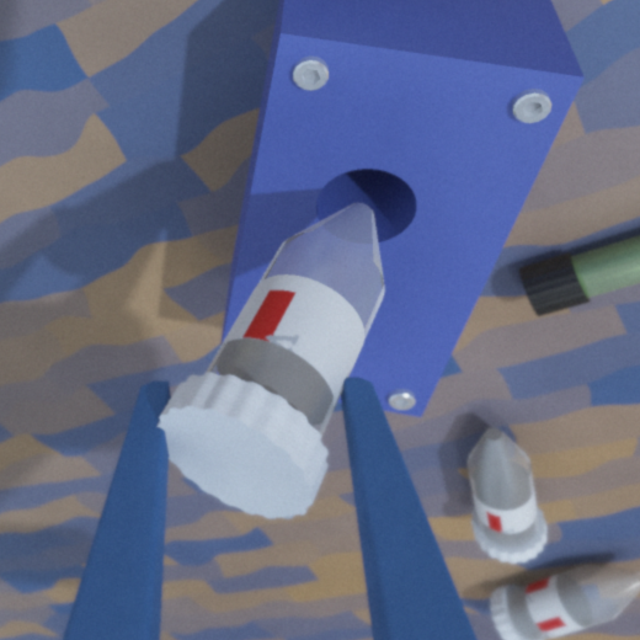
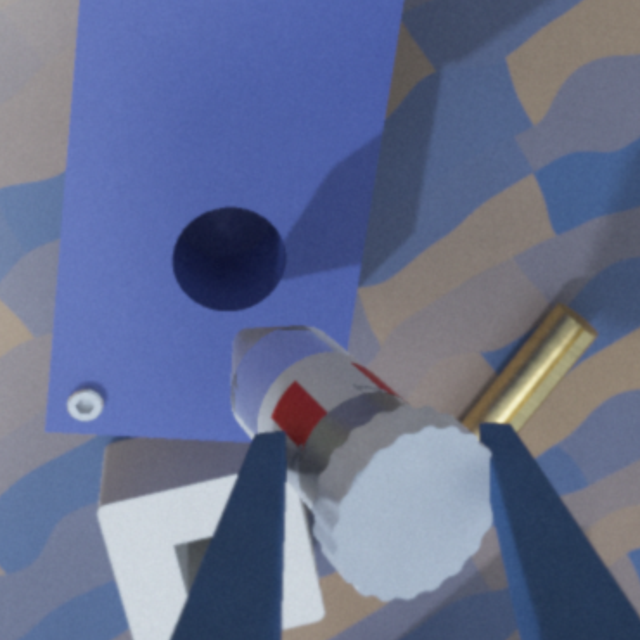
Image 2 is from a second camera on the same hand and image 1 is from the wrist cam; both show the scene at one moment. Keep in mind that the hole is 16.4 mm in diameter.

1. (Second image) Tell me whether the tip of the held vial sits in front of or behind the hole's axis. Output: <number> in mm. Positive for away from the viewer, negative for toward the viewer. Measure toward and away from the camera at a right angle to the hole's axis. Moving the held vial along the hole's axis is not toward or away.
7.8
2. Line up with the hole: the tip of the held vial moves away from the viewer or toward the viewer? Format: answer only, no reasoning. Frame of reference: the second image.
toward
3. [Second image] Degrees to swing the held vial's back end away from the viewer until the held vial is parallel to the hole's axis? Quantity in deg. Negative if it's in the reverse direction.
1
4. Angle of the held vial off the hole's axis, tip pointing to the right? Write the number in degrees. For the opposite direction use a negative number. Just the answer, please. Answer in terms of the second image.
-19
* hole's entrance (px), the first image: (365, 207)
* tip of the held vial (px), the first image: (361, 213)
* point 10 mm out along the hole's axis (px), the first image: (367, 248)
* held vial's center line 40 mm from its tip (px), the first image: (256, 416)
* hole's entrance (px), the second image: (229, 260)
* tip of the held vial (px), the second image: (246, 341)
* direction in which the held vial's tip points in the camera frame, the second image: [-0.47, -0.24, 0.85]
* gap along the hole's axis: 10.7 mm
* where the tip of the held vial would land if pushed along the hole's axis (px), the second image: (242, 308)
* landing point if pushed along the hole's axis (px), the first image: (359, 170)
